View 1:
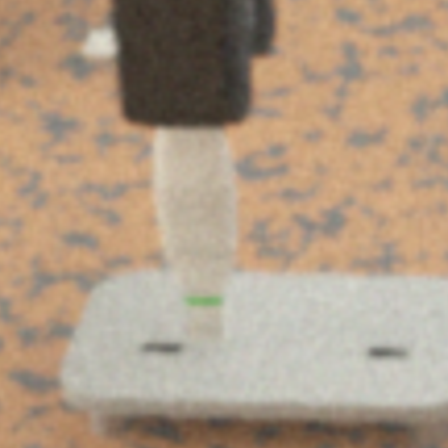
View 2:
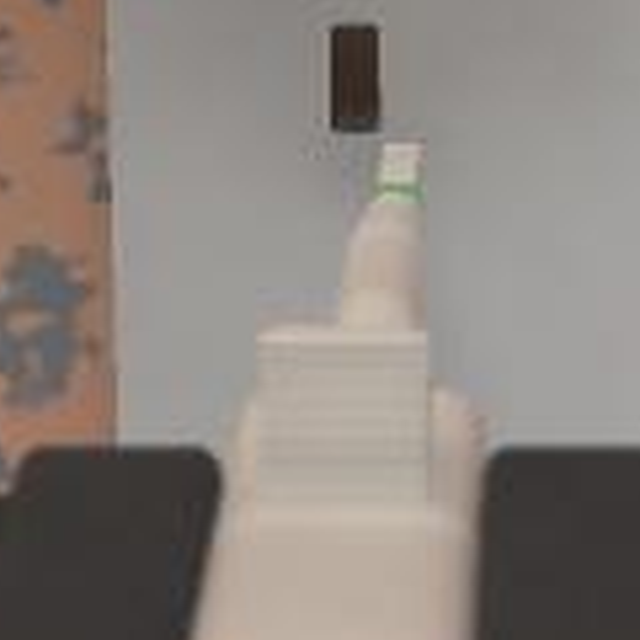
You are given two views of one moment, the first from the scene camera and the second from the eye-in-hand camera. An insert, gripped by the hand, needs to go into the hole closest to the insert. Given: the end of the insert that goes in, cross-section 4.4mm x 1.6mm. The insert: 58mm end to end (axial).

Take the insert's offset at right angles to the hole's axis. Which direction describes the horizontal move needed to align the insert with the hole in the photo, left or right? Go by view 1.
Left
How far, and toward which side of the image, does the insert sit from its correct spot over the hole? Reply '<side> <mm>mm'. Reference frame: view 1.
right 5.4mm
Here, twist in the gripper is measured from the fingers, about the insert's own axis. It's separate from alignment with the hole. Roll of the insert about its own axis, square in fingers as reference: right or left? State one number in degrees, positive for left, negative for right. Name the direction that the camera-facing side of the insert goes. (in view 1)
0
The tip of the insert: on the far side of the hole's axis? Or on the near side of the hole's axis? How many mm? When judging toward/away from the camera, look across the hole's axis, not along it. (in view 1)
far side, 0.8 mm
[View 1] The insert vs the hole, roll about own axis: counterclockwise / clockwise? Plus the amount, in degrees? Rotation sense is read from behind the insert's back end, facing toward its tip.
0°
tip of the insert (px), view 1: (208, 338)
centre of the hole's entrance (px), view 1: (161, 347)
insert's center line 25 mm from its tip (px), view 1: (192, 147)
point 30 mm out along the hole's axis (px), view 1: (140, 117)
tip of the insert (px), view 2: (402, 188)
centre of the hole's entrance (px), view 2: (355, 78)
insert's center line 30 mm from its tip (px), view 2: (362, 527)
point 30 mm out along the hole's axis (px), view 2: (301, 391)
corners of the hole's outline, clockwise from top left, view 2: (329, 25), (379, 25), (380, 132), (331, 132)
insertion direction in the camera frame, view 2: [0.00, -0.19, 0.98]
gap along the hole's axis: 0.2 mm
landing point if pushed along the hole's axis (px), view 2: (402, 186)
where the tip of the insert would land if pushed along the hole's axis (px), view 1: (208, 339)
